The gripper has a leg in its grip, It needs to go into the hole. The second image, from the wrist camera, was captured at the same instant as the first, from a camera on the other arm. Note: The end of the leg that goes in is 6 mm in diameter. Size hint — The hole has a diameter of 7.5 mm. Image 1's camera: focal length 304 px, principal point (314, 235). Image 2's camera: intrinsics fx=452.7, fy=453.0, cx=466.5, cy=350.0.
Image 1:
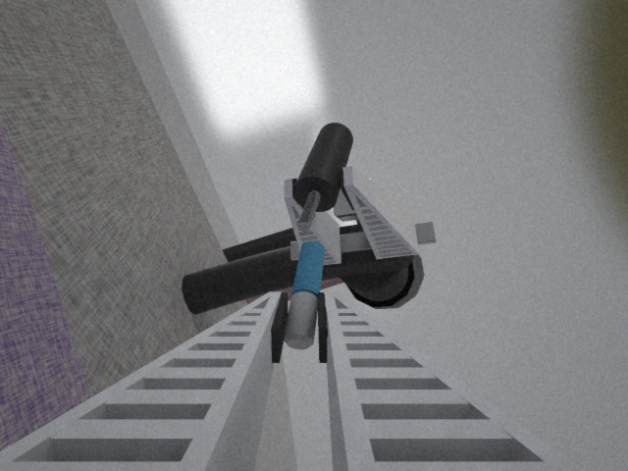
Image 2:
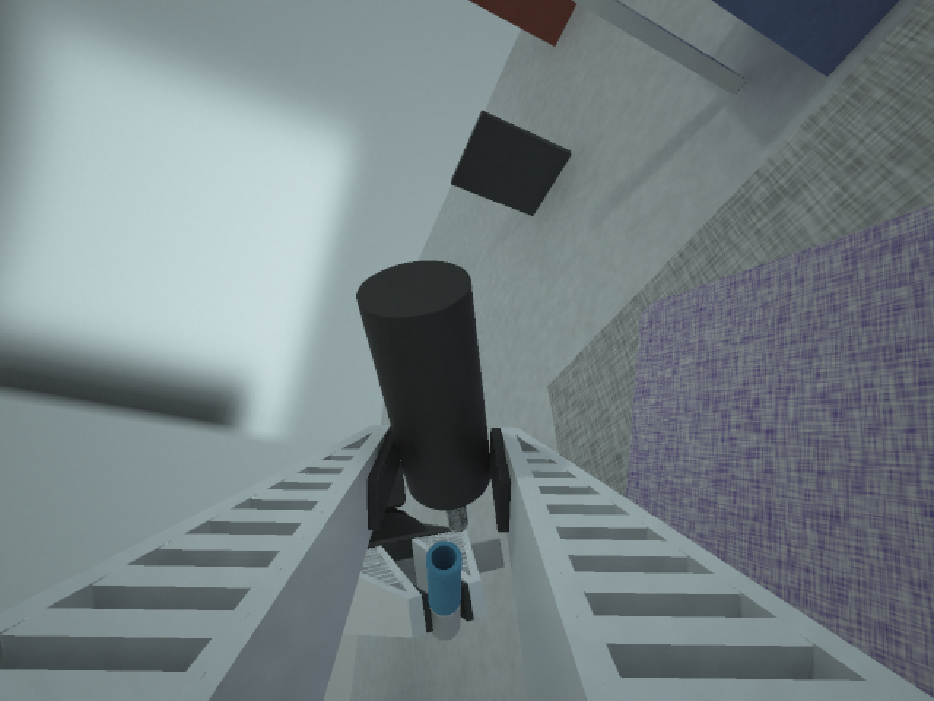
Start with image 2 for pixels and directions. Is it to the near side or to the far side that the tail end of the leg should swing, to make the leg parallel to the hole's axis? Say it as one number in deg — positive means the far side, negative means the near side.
1
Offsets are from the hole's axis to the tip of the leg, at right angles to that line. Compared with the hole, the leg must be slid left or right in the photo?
Left
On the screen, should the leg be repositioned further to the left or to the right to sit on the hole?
It should be repositioned further to the left.
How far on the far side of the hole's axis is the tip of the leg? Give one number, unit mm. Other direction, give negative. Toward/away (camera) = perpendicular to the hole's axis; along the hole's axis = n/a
5
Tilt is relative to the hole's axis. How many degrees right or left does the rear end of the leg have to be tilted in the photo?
7° right.
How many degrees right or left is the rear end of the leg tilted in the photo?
7° left.
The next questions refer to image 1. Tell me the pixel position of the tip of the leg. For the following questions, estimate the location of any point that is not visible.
(303, 227)
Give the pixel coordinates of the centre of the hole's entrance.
(312, 249)
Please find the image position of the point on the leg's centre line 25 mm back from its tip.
(315, 192)
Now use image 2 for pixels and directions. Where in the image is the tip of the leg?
(458, 523)
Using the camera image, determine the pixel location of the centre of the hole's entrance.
(443, 557)
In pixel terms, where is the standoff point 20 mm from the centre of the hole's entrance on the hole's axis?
(443, 515)
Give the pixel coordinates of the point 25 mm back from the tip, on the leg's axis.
(448, 467)
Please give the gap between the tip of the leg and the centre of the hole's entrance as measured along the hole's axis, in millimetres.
9
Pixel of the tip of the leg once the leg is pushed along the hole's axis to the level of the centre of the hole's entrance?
(458, 541)
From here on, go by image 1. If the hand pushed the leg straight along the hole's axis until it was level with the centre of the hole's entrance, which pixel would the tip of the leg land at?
(300, 242)
